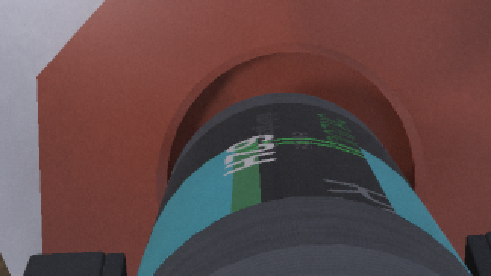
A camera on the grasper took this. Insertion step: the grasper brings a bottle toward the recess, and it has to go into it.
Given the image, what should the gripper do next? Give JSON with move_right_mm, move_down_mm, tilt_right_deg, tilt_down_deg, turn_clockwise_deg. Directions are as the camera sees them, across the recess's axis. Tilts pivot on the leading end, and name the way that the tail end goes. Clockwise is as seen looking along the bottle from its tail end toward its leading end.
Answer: {"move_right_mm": 2.8, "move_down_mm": 0.9, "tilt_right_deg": 0, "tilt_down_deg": 0, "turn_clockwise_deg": 0}
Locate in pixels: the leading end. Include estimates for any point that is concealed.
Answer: (283, 212)
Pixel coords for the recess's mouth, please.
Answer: (292, 181)
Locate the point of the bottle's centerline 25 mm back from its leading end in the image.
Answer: (290, 261)
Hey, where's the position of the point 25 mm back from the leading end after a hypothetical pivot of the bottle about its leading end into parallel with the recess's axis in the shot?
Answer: (290, 261)
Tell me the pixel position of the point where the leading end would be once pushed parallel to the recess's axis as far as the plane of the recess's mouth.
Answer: (278, 176)
